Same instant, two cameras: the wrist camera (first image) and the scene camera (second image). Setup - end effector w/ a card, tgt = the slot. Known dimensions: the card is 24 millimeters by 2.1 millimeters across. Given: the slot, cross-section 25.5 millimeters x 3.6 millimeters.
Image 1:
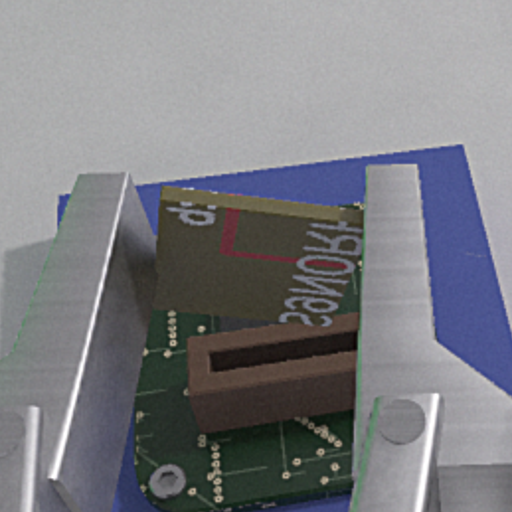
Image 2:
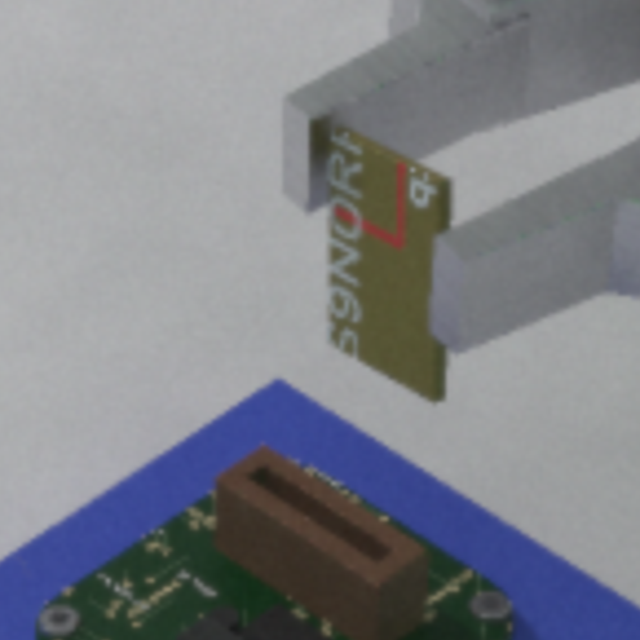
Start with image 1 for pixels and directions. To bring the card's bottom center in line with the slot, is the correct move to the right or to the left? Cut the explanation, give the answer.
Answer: right
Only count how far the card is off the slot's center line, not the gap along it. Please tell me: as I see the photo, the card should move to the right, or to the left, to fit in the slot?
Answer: To the right
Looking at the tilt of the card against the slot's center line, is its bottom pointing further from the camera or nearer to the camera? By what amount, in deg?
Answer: further, 11.3 degrees
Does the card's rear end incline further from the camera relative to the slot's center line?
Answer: no
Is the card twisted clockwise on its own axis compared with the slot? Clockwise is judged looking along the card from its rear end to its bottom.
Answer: yes
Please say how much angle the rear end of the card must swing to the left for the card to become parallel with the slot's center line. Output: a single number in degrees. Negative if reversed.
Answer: 9.9
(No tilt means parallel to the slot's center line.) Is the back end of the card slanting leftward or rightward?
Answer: It slants rightward.
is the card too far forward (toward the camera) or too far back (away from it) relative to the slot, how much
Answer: too far forward, 6.6 mm
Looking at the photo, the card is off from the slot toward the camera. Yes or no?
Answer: Yes
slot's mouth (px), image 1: (289, 349)
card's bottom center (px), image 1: (243, 311)
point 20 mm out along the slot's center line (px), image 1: (278, 282)
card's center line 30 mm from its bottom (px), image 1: (266, 213)
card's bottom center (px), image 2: (385, 372)
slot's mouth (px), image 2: (320, 512)
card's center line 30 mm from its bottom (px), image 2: (389, 166)
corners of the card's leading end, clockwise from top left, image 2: (327, 344), (339, 340), (445, 400), (433, 404)
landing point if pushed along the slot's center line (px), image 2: (380, 505)
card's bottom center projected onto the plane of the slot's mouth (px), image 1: (261, 393)
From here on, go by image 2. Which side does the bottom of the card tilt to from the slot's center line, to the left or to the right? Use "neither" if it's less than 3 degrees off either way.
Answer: neither
